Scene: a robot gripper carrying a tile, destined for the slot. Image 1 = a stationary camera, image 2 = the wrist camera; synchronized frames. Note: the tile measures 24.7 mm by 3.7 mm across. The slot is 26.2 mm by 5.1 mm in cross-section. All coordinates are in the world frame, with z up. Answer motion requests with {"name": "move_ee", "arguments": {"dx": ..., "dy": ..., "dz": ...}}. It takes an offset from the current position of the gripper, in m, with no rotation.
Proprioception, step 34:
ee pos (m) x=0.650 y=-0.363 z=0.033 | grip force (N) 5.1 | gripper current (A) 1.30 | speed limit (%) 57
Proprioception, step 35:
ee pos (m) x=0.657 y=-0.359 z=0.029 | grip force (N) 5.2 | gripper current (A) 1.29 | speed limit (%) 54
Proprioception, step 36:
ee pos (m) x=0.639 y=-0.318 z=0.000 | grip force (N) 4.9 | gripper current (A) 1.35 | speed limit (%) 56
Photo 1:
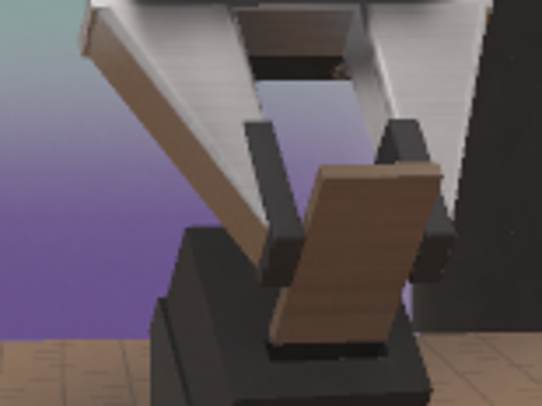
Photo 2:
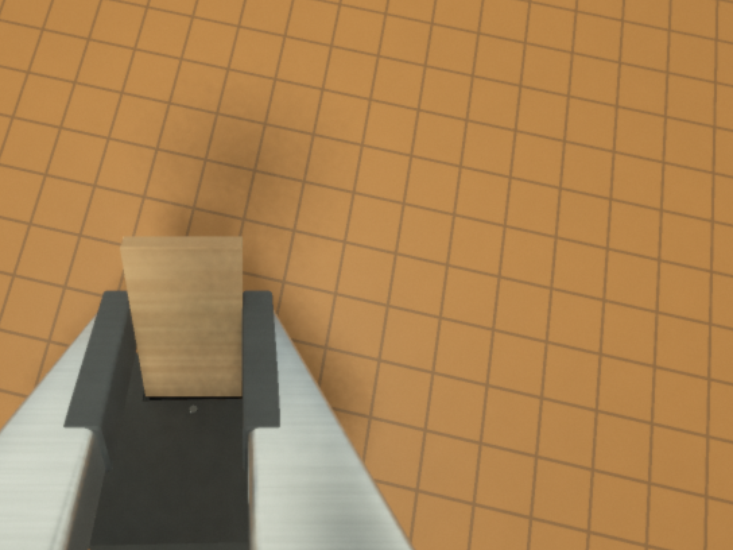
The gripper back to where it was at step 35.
{"name": "move_ee", "arguments": {"dx": 0.018, "dy": -0.041, "dz": 0.029}}
